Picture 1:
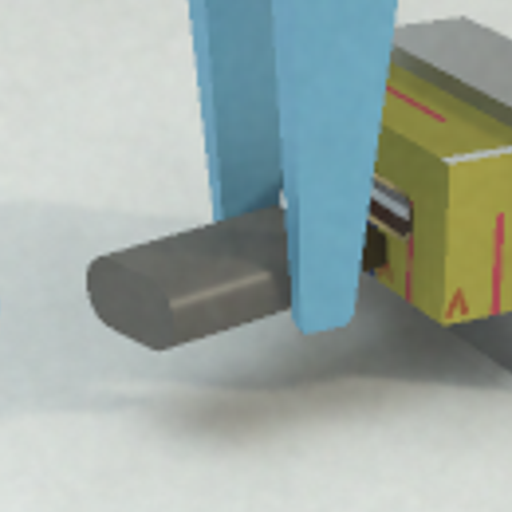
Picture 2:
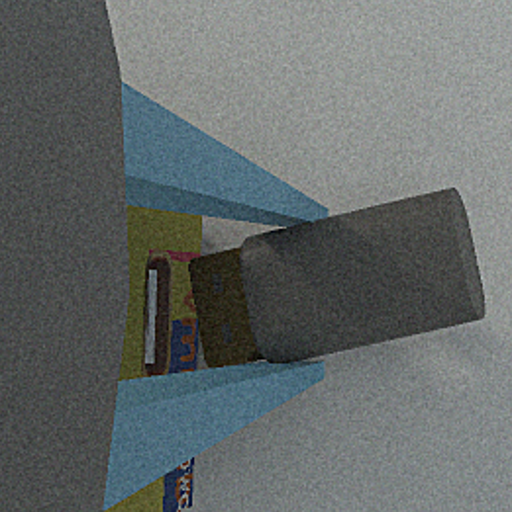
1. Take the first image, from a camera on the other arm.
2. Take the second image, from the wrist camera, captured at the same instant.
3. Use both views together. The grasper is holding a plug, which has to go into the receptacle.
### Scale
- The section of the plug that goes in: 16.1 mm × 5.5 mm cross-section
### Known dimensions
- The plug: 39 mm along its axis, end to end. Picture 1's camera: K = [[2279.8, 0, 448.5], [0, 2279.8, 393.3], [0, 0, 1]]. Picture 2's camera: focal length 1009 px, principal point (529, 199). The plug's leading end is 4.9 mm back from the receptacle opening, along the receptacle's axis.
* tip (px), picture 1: (350, 234)
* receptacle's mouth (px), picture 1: (379, 201)
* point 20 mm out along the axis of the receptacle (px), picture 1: (254, 224)
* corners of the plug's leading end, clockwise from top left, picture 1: (312, 200), (390, 233), (389, 269), (312, 236)
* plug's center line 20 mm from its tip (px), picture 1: (241, 268)
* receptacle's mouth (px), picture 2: (157, 316)
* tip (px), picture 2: (204, 314)
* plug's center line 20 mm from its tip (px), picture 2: (337, 283)
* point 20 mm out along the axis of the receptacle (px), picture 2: (296, 317)
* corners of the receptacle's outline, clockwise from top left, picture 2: (149, 256), (170, 257), (166, 375), (144, 378)
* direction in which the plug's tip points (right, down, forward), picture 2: [-0.96, 0.23, 0.13]
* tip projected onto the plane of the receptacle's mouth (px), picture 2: (172, 313)
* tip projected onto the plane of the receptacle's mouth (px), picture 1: (380, 229)
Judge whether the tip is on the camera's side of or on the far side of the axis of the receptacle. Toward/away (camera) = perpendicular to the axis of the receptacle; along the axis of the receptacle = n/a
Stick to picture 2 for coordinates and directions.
far side
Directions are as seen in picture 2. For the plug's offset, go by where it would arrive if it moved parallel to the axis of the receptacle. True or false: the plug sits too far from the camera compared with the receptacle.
True
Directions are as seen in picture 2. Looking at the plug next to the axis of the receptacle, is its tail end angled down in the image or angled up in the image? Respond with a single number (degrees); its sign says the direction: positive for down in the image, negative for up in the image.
-13
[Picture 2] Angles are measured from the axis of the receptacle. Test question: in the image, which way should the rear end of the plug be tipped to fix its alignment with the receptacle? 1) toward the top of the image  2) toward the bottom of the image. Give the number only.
2
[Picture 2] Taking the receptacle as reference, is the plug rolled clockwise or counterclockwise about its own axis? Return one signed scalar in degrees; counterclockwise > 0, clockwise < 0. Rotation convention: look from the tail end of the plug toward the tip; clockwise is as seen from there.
0
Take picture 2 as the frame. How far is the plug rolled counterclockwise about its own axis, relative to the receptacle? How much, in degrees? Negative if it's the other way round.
0
